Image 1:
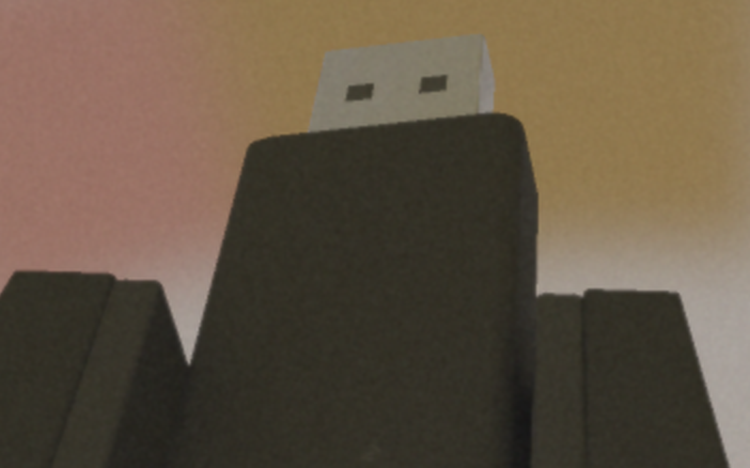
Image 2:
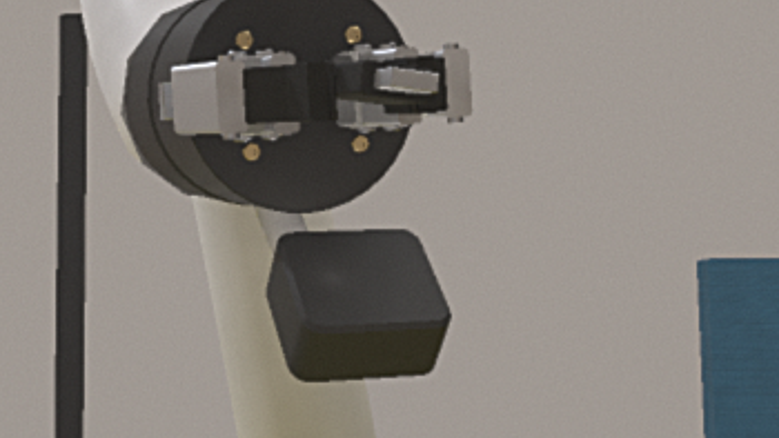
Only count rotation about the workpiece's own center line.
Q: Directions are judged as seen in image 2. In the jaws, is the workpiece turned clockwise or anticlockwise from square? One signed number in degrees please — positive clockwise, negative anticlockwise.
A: 11
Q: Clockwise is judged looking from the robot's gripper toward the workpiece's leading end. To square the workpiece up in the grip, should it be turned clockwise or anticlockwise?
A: clockwise
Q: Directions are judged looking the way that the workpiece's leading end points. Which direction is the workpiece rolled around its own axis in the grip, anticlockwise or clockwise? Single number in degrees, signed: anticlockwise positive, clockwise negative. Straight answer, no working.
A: 11
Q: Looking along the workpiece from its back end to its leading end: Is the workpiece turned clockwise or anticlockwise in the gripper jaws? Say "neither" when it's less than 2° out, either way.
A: anticlockwise
